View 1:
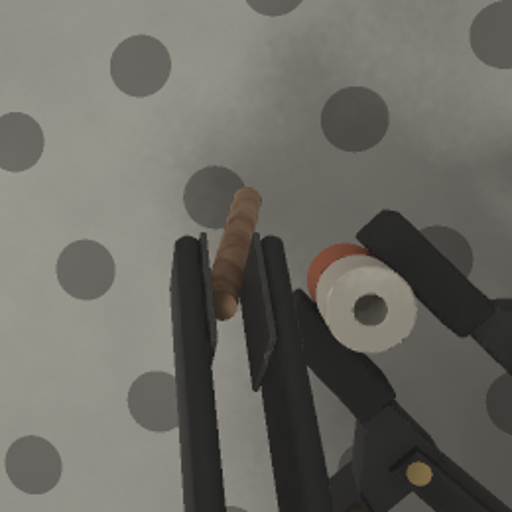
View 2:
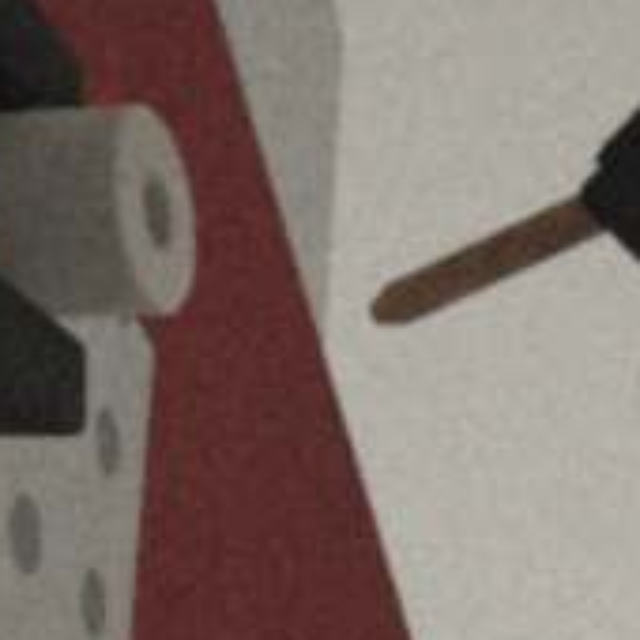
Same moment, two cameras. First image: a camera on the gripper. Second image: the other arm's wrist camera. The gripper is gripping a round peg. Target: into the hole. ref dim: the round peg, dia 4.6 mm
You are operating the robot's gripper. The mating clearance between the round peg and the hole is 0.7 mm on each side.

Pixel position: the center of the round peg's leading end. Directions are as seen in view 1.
(249, 192)
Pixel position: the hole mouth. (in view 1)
(371, 310)
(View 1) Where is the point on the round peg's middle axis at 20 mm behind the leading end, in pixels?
(234, 249)
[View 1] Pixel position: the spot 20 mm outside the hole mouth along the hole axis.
(399, 343)
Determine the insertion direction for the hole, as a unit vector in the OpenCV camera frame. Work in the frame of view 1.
[0.13, -0.10, 0.99]
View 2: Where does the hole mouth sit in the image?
(159, 211)
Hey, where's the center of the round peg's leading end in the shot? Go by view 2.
(373, 315)
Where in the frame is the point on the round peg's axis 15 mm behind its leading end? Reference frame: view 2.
(502, 254)
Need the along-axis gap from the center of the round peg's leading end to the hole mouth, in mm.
10
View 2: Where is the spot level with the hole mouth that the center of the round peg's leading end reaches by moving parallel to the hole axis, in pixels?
(280, 319)
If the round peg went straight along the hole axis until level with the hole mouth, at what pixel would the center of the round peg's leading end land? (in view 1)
(246, 187)
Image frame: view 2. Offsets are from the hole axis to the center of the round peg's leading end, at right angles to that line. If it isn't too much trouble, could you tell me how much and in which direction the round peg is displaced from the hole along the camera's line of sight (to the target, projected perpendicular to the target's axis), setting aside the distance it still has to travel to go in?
30 mm away from the camera
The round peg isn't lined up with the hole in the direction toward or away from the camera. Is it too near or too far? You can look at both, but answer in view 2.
Too far
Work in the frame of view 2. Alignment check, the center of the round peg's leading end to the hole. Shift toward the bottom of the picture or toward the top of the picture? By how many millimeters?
10 mm up
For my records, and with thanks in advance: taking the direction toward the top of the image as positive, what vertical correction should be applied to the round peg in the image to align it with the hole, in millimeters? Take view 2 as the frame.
+10 mm
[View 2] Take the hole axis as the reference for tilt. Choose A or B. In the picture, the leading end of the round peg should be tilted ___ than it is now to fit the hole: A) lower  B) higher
B
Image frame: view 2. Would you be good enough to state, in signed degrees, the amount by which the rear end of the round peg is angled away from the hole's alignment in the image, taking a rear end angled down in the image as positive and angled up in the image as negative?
-21°
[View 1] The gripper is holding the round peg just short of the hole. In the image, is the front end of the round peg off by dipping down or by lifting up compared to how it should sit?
up
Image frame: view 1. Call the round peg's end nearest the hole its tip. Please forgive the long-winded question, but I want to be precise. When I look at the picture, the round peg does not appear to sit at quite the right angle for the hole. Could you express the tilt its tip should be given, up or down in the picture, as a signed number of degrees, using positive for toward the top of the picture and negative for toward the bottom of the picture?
-19°
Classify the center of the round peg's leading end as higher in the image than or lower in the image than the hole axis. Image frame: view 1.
higher
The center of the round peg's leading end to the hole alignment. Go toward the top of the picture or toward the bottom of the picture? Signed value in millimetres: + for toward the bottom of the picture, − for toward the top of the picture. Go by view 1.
22
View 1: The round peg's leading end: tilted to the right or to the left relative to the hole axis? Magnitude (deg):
9 degrees right
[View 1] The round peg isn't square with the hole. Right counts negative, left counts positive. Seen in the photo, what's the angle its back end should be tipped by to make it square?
-9°
